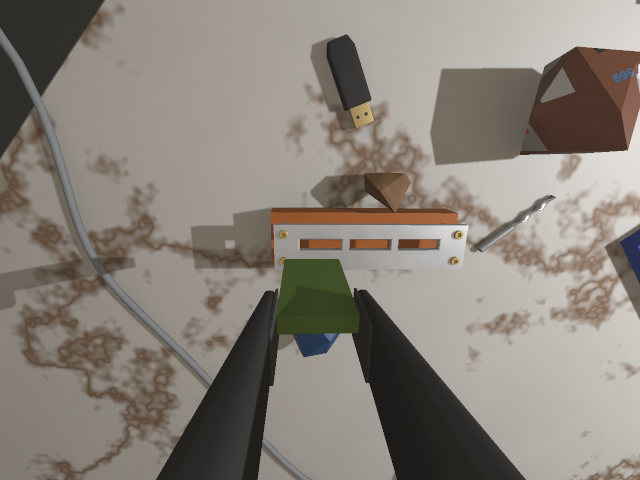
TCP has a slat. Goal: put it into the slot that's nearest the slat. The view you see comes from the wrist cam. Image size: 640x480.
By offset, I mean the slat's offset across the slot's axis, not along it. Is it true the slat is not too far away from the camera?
Yes
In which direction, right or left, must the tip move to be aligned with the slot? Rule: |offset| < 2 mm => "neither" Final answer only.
Right
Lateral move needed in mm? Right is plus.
6 mm
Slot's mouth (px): (320, 244)
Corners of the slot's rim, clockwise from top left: (299, 239), (342, 239), (341, 250), (299, 250)
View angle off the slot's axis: 17°
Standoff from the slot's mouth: 41 mm
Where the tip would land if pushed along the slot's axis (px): (309, 240)
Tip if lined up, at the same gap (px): (326, 271)
